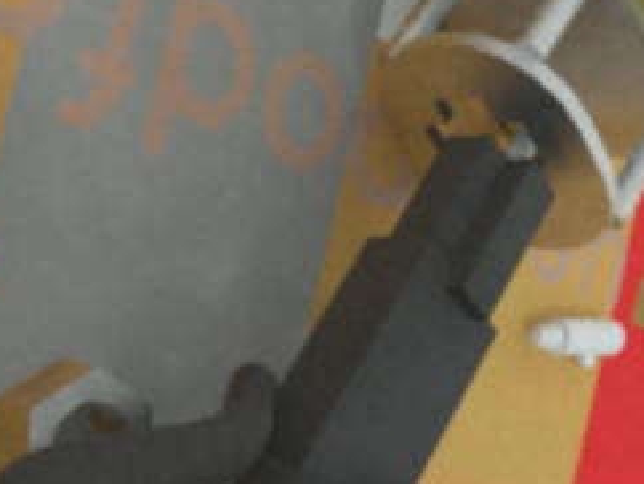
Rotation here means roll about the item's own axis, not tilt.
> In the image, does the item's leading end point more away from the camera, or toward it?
away

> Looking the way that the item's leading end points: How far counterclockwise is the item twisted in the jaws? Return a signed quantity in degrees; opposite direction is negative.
-30
